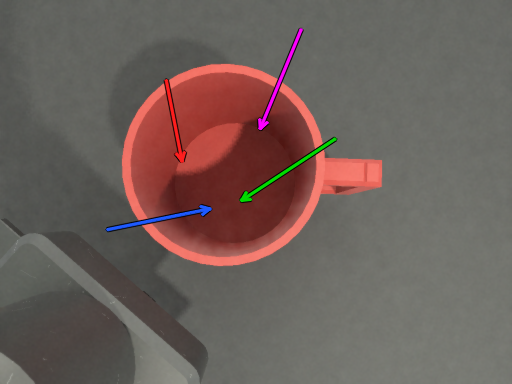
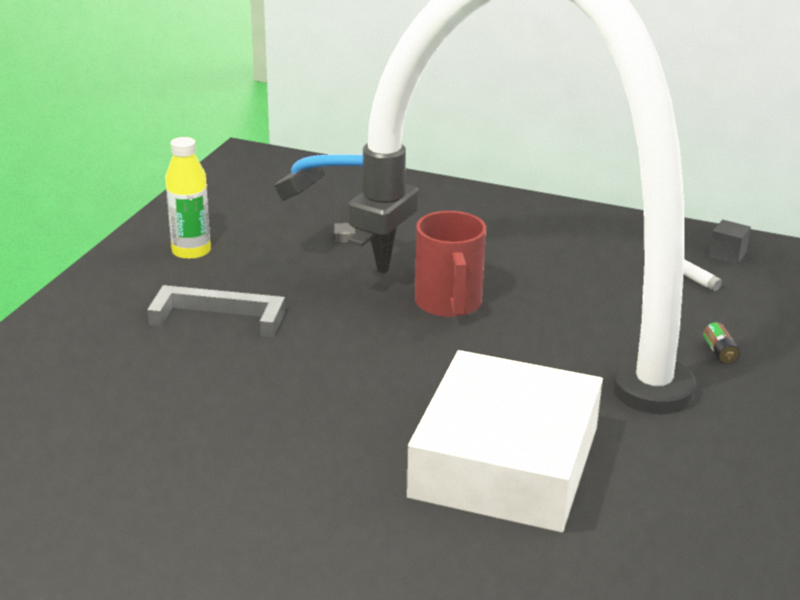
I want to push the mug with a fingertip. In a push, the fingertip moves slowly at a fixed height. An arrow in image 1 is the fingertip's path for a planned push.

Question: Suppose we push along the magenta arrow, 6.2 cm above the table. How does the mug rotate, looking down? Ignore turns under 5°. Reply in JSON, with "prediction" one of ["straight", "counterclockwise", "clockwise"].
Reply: {"prediction": "straight"}

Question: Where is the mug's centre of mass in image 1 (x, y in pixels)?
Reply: (242, 177)
